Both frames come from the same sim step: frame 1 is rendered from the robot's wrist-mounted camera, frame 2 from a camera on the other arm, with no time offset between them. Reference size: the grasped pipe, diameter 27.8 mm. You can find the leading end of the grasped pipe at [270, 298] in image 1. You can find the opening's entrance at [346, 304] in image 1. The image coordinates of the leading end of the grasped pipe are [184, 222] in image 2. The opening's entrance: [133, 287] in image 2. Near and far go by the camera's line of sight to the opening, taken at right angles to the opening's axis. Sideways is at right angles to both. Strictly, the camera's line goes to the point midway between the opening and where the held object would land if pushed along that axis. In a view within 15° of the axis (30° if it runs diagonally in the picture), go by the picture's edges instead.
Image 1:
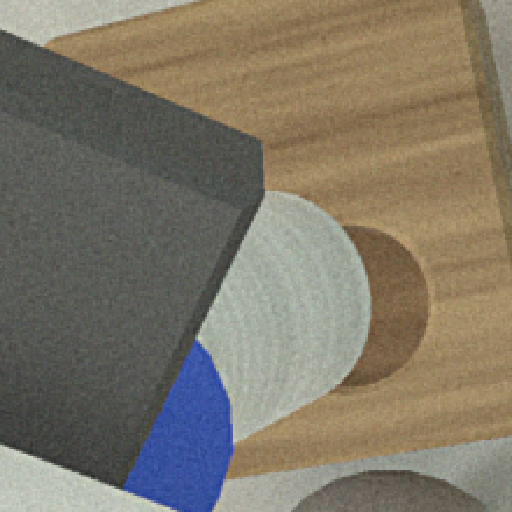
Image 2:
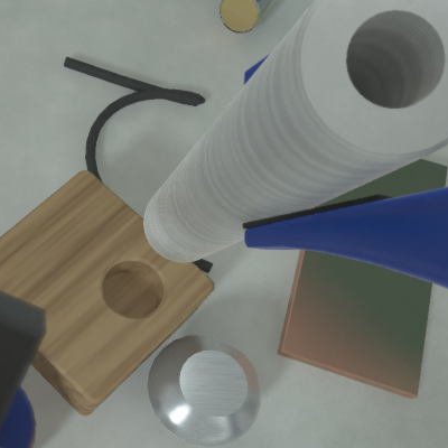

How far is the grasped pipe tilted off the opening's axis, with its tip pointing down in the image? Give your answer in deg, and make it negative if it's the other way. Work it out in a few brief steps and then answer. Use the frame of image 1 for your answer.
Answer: Tip at [270, 298]
10 mm back along its center line: [232, 312]
If it were straight, that would be at [247, 291]
The difference has a component of 19.8 px down in the image
At about 8.27 px/mm, that's 19.8 / 8.27 = 2.4 mm
Its rear end leans asin(2.4 / 10) = 14° that way, so its tip points up in the image
Answer: -14
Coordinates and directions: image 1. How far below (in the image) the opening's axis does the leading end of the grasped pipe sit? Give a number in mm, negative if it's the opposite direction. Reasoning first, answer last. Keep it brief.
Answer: Tip at [270, 298], opening at [346, 304]
Gap along the axis ≈ 60.3 mm
Pushed straight in, it lands at [366, 327]
Its miss has a component of 23.5 px down in the image
Scale that way ≈ 5.87 px/mm
Offset = 23.5 / 5.87 = 4.0 mm
Answer: 4.0
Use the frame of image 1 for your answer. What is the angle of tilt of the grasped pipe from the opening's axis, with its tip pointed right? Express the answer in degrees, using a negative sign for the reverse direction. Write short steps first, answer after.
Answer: Tip at [270, 298]
10 mm back along its center line: [232, 312]
If it were straight, that would be at [247, 291]
The difference has a component of 16.3 px left
At about 7.92 px/mm, that's 16.3 / 7.92 = 2.1 mm
Its rear end leans asin(2.1 / 10) = 12° that way, so its tip points right
Answer: 12
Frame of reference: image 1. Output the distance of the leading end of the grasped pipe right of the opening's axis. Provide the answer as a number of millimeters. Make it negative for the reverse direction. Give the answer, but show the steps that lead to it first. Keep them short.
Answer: Tip at [270, 298], opening at [346, 304]
Gap along the axis ≈ 60.3 mm
Pushed straight in, it lands at [366, 327]
Its miss has a component of 19.4 px right
Scale that way ≈ 5.76 px/mm
Offset = 19.4 / 5.76 = 3.4 mm
Answer: 3.4
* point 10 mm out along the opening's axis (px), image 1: [333, 300]
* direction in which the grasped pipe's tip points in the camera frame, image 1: [0.48, -0.11, 0.87]
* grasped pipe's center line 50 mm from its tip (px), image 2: [238, 180]
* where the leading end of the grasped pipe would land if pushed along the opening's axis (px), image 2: [145, 290]
